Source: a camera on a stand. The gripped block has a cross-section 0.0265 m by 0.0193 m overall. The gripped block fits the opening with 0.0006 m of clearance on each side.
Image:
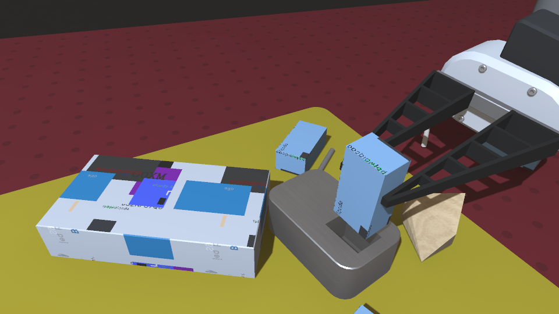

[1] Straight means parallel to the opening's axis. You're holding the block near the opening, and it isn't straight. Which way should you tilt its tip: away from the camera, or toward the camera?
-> toward

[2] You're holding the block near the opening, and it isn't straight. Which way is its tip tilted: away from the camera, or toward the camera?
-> away

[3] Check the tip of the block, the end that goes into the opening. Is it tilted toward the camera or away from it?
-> Away from it

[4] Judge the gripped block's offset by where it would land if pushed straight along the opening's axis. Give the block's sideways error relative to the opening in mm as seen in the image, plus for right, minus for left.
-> +2.5 mm

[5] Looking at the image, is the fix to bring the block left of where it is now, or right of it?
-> The fix is to bring it left.

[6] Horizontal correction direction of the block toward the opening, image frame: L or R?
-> L

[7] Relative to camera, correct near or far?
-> Near

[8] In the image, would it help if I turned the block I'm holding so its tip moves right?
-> Yes
